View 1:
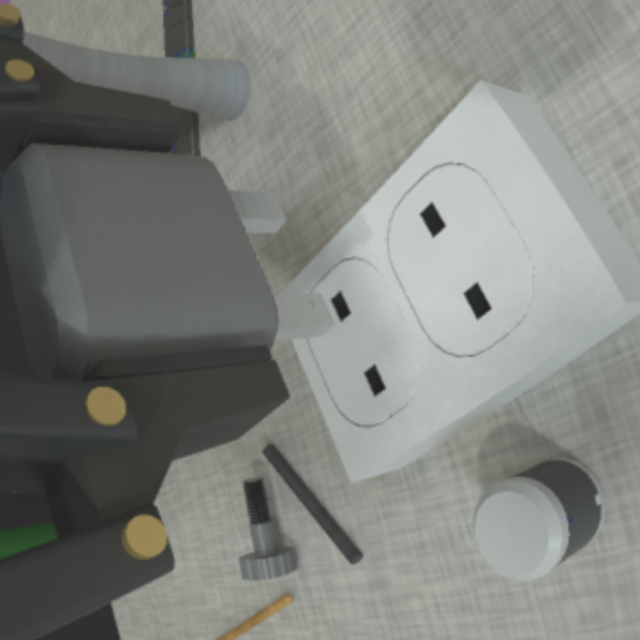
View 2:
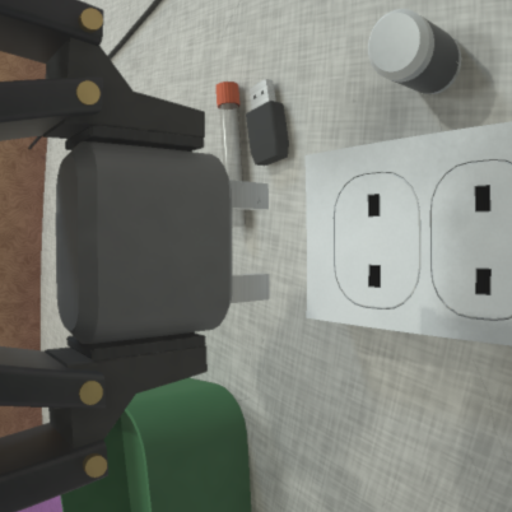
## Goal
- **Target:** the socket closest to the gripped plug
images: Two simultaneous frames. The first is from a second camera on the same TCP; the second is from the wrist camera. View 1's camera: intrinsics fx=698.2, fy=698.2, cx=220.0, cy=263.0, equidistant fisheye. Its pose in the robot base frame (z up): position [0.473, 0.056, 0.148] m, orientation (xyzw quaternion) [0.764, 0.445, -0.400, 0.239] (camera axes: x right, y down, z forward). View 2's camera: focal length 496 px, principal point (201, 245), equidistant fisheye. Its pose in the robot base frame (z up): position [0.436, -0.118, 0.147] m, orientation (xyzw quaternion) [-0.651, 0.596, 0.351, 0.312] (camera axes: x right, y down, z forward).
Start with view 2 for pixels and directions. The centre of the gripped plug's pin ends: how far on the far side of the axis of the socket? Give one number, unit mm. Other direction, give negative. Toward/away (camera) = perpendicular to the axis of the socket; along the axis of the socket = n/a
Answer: 0
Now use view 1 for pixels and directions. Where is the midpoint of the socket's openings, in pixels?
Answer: (454, 259)
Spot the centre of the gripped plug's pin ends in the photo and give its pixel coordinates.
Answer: (299, 261)
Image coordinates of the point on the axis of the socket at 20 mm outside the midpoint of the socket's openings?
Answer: (397, 259)
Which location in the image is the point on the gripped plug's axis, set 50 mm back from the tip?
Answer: (28, 265)
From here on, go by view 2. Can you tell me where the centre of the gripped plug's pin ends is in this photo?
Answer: (265, 241)
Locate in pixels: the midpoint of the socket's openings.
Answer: (374, 240)
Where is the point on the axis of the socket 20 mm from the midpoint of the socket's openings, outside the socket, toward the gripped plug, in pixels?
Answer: (333, 241)
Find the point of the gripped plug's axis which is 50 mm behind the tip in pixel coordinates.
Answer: (68, 242)
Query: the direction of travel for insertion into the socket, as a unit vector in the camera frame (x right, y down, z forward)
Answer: [0.83, -0.01, 0.56]
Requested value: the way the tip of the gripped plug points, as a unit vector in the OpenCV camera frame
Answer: [0.83, -0.01, 0.56]
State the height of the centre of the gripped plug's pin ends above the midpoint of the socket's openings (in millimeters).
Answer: 46 mm
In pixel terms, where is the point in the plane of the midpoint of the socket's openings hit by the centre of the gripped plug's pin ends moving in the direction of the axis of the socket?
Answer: (375, 240)
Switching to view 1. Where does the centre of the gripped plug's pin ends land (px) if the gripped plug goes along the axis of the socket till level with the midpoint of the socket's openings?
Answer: (453, 260)
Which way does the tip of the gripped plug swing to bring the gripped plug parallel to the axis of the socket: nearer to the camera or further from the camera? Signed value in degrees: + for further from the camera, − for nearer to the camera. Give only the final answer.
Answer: -0.1
